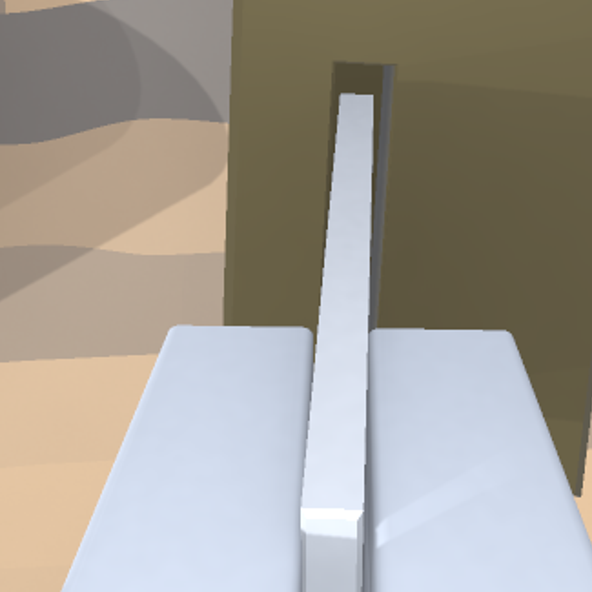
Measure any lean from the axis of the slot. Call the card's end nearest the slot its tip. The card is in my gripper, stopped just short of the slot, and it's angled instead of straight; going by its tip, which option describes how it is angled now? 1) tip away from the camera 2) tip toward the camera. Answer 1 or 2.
2
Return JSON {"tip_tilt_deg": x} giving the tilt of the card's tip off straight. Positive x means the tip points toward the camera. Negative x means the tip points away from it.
{"tip_tilt_deg": 2}
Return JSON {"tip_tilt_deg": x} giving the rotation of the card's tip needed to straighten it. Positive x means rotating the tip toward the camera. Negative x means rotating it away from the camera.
{"tip_tilt_deg": -2}
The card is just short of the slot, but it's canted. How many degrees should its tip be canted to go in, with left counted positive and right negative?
+2°
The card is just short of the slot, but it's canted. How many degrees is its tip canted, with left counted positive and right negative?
-2°
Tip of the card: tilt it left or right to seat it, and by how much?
Left by 2°
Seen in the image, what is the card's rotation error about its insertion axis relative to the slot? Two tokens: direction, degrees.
anticlockwise 2
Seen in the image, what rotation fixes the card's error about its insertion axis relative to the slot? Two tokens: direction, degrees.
clockwise 2
